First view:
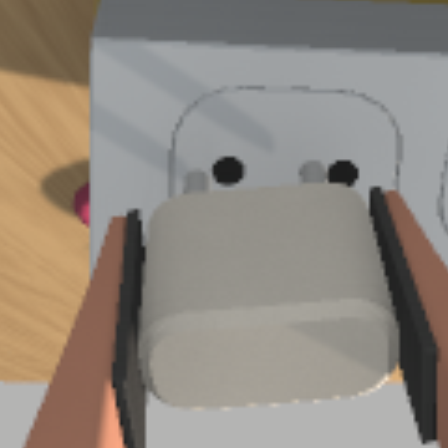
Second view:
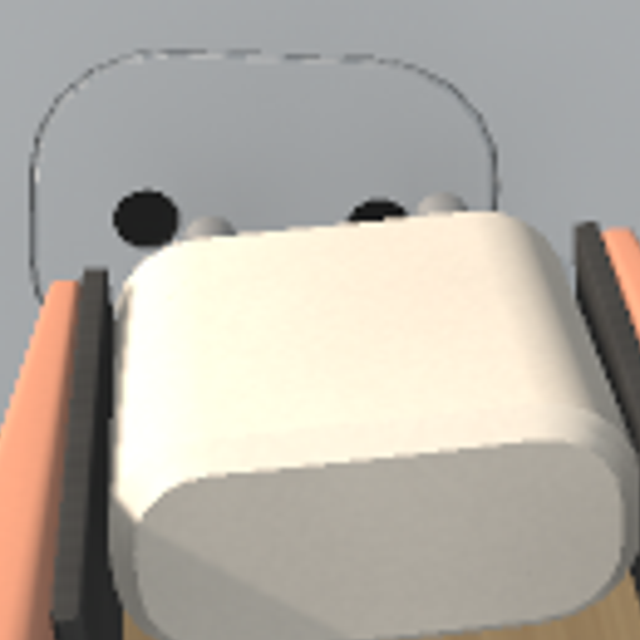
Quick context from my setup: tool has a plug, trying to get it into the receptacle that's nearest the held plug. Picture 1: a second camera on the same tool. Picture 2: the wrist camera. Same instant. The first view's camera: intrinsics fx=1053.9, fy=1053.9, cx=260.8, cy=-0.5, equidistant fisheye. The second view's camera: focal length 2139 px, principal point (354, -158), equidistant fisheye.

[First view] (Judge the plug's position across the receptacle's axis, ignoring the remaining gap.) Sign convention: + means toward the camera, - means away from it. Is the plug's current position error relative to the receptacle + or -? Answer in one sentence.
The error is +.

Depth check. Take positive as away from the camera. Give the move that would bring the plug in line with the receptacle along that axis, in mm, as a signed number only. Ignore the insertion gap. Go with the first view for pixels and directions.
+0.8

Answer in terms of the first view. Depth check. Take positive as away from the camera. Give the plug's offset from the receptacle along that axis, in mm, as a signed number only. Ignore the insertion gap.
-0.8

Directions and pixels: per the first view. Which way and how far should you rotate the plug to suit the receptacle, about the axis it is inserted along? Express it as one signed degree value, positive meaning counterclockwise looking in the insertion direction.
-8.3°

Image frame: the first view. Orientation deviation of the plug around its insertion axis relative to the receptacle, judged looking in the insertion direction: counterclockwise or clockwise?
counterclockwise

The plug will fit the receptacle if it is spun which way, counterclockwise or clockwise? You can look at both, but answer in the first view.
clockwise

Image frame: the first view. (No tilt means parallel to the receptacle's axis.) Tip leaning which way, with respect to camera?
Toward the camera.

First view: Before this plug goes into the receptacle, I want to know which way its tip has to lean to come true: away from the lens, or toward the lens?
Away from the lens

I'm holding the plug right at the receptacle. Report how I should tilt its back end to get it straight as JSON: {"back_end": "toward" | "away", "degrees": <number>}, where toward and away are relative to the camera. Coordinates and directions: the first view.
{"back_end": "toward", "degrees": 2.9}

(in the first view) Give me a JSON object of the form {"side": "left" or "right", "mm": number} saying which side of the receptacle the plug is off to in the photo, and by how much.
{"side": "left", "mm": 5.1}

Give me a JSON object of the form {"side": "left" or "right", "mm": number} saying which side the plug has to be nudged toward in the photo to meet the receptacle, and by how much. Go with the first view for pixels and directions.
{"side": "right", "mm": 5.1}

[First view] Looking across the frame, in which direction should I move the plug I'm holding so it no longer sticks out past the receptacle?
To the right.
